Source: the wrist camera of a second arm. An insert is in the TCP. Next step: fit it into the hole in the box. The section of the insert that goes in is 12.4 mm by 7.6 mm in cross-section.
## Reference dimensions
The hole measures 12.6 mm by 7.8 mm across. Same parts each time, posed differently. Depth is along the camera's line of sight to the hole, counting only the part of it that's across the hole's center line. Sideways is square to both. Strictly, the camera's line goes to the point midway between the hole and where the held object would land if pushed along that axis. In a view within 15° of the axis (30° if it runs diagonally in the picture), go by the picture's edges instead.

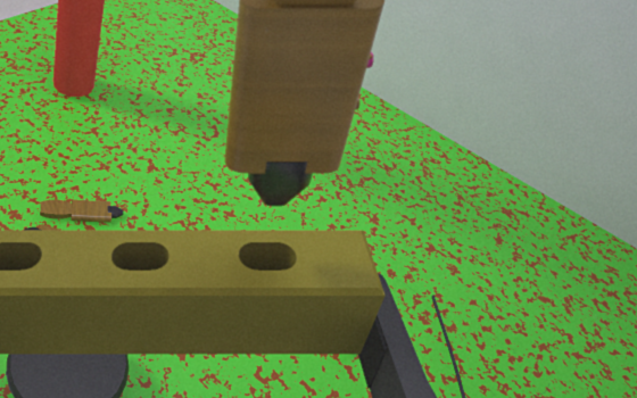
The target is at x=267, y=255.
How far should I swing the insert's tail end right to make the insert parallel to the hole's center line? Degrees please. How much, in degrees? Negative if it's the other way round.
0
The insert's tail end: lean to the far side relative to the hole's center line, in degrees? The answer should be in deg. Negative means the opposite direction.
0
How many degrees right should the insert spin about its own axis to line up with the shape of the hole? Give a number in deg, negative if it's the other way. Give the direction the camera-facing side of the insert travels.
0
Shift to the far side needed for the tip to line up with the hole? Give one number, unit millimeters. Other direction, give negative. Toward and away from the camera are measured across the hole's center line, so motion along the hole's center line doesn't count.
-3
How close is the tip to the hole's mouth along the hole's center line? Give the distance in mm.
14 mm

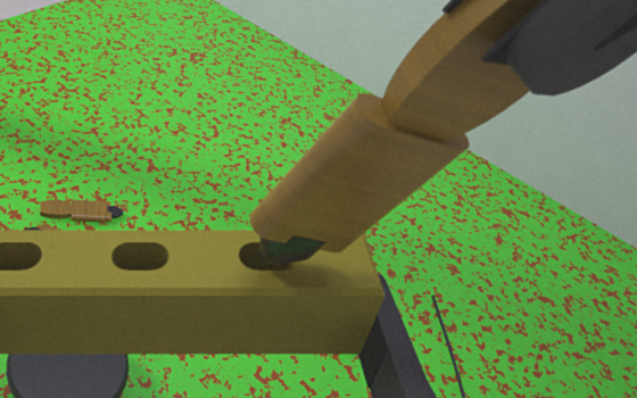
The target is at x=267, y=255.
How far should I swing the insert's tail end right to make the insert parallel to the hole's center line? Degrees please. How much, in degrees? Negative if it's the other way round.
-24
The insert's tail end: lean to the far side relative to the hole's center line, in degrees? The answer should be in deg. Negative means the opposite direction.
-1
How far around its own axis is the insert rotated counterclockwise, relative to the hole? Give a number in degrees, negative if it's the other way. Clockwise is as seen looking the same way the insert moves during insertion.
4
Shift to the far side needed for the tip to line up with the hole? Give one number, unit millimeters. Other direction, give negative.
2
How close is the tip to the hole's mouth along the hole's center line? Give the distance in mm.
2 mm

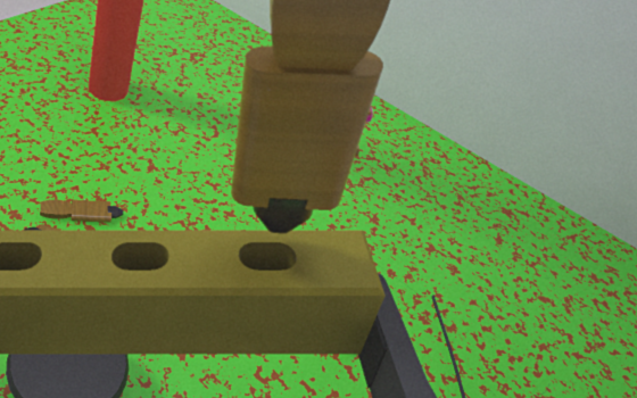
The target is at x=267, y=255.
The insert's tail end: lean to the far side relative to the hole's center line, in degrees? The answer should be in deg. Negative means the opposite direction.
-4
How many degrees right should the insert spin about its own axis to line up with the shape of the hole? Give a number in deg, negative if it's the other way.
4
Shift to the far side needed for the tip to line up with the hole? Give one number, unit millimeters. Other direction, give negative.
-5
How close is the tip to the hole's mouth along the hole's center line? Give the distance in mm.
4 mm

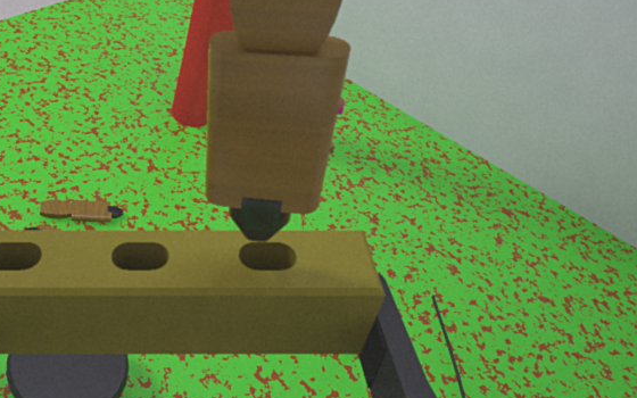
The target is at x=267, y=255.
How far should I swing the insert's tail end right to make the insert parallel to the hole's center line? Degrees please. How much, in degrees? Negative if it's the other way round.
2
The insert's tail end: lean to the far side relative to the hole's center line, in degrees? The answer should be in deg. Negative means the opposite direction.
2
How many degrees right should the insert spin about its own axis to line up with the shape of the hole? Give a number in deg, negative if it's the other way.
9
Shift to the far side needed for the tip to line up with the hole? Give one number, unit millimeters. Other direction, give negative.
1
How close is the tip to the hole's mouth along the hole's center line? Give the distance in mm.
7 mm

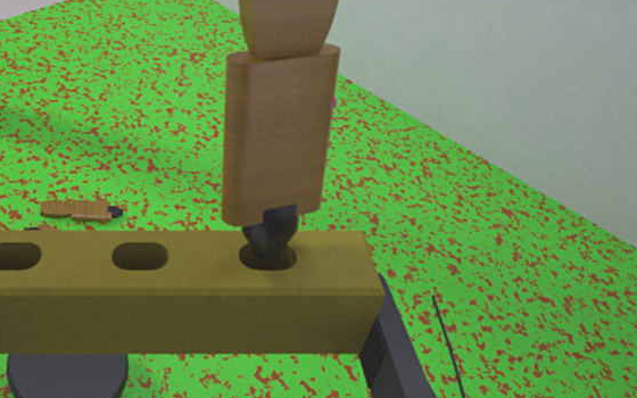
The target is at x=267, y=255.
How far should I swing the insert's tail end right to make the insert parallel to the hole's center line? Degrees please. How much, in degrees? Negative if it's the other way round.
5
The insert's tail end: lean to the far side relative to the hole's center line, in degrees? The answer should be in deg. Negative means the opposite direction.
14
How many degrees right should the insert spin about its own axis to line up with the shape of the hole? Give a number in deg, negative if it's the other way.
-18
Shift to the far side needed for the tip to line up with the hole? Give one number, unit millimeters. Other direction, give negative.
0
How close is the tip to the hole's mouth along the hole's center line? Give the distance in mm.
1 mm

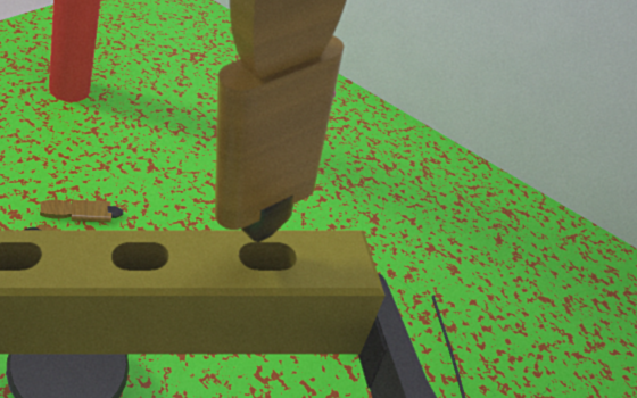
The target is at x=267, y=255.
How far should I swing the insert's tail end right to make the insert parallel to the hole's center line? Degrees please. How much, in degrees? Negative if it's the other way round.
2
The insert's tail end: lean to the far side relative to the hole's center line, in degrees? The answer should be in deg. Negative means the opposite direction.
-4
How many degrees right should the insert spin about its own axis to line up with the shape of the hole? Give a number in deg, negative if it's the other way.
-28
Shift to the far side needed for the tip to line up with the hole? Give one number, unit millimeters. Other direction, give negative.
0
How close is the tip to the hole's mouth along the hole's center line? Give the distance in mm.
7 mm

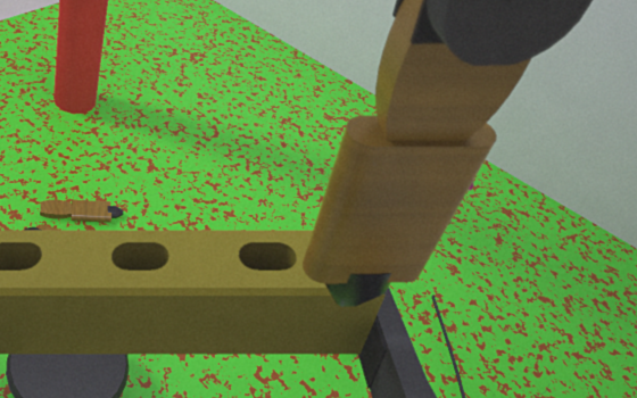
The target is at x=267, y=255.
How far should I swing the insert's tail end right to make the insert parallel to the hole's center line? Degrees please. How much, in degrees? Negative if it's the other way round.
-2
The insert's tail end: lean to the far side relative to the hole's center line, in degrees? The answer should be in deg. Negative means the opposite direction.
-1
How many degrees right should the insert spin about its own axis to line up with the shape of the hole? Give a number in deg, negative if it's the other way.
-2
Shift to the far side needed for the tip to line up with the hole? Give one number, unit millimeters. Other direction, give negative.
6
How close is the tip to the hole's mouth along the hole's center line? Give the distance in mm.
2 mm
